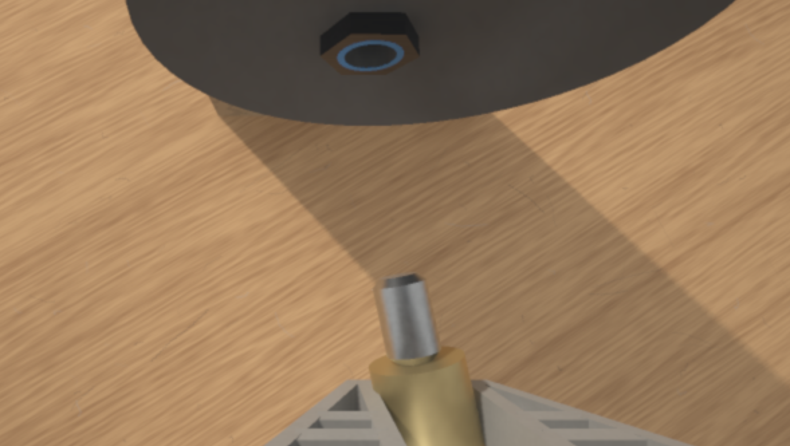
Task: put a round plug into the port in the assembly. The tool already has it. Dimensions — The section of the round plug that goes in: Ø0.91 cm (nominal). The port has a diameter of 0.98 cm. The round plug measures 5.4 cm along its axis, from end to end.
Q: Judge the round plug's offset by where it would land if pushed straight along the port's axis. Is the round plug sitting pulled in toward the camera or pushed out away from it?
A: Pulled in toward the camera, 3 mm.
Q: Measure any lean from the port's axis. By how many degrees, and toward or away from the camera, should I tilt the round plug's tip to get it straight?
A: 3 degrees, away from the camera.
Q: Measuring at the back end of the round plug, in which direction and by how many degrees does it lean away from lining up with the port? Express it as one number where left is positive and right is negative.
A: -10°
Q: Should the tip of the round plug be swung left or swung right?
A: It should be swung right.
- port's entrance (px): (370, 56)
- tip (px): (397, 275)
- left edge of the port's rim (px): (344, 58)
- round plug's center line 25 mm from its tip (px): (430, 427)
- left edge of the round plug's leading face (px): (378, 279)
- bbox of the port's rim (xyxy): [344, 43, 396, 67]
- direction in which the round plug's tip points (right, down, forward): [-0.20, -0.98, 0.09]
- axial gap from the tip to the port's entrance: 40 mm
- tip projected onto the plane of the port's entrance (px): (389, 46)
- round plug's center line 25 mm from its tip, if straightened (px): (402, 431)
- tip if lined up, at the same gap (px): (376, 275)
